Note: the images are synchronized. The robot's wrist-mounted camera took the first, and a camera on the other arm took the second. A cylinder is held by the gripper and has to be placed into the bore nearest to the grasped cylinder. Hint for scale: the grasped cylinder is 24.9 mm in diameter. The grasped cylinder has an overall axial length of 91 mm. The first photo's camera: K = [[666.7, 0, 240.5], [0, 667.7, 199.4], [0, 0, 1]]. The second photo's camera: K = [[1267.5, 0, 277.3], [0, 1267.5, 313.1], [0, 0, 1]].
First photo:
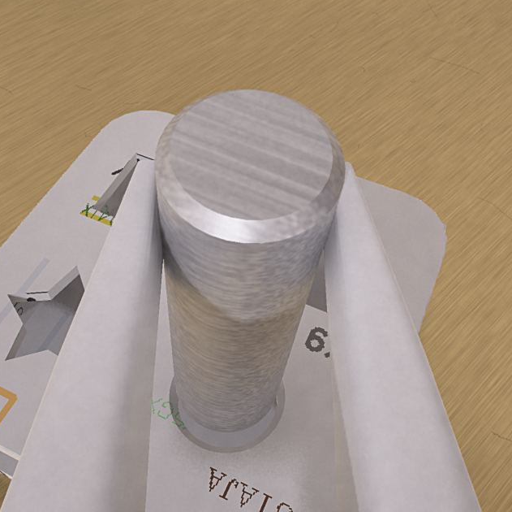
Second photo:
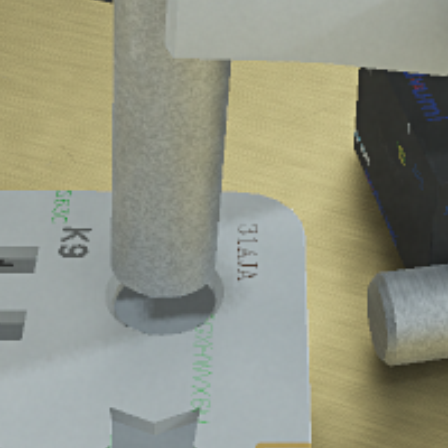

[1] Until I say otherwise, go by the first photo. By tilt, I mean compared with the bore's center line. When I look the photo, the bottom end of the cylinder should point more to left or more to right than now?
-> right
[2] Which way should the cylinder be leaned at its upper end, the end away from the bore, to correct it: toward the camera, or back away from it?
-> Back away from it
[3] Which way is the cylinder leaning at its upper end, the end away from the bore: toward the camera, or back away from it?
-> Toward the camera
